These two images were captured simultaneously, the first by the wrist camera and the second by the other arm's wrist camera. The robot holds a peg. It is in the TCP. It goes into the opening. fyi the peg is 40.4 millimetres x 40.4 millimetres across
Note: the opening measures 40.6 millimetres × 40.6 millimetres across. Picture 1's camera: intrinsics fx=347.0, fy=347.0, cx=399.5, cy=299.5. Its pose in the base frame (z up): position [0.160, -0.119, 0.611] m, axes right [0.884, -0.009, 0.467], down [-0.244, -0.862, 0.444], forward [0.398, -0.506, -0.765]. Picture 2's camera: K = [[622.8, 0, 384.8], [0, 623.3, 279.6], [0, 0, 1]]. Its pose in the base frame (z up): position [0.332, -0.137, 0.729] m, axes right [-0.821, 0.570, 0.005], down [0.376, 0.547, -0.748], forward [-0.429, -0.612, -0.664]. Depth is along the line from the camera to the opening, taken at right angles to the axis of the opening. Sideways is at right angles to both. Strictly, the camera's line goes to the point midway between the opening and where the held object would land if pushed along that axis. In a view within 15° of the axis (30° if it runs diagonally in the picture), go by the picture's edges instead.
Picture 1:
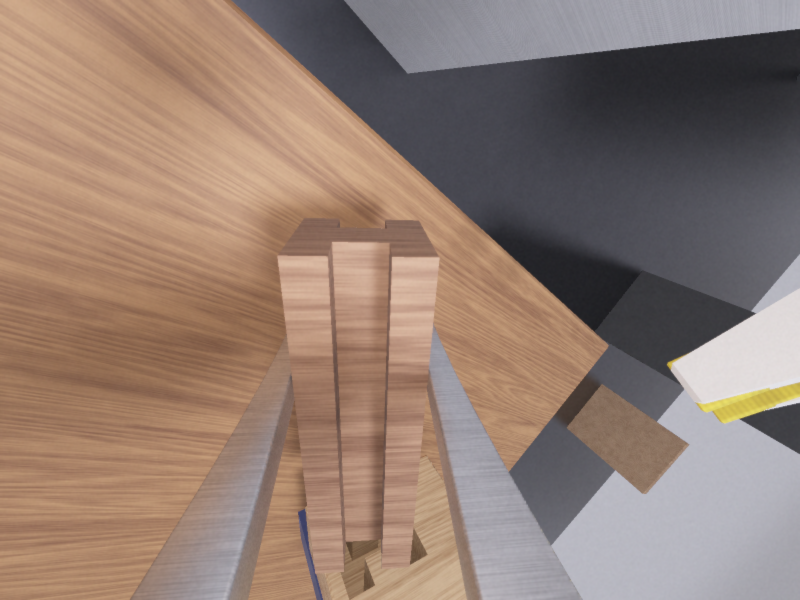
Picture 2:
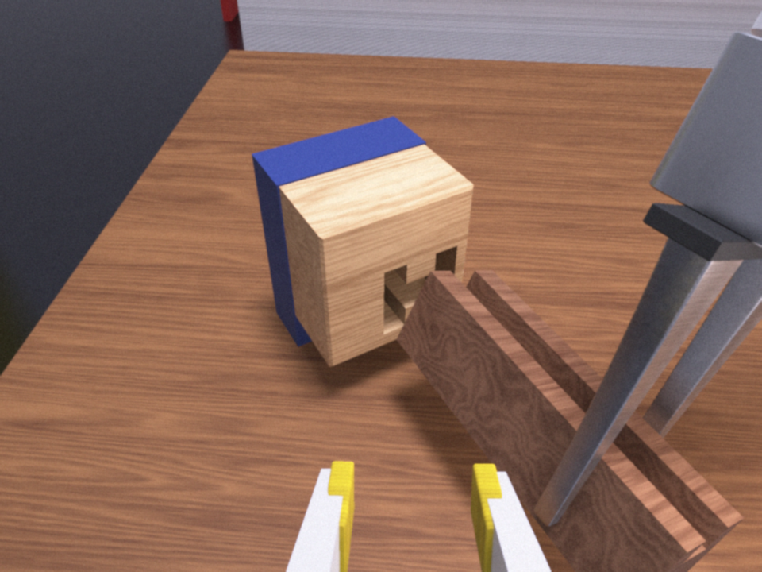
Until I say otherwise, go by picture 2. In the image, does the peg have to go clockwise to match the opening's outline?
No.

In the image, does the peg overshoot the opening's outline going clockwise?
Yes.

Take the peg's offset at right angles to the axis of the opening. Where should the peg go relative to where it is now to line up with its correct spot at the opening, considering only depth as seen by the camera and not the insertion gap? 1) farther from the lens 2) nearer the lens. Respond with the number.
2

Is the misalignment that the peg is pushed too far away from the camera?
Yes

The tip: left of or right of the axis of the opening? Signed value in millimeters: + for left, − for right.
-4

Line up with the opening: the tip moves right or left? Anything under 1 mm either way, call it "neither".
left

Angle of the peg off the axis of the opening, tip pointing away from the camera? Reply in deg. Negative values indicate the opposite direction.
-2

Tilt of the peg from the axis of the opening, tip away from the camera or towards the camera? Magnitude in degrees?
towards, 2 degrees
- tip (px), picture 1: (363, 522)
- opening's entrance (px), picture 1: (373, 534)
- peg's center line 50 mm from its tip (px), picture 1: (363, 449)
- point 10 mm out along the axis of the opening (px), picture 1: (373, 522)
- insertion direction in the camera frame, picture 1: [-0.07, 0.88, 0.47]
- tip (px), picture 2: (444, 304)
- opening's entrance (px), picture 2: (419, 290)
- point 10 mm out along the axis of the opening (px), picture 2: (431, 303)
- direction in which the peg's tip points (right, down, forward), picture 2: [-0.50, -0.61, 0.62]
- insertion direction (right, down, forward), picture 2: [-0.50, -0.58, 0.65]
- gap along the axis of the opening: 14 mm
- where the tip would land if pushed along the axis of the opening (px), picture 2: (429, 287)
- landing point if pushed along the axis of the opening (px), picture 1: (363, 538)

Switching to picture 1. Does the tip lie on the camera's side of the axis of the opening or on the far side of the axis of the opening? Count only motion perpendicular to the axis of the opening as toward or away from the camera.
camera's side

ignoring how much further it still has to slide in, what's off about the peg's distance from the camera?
it's too close
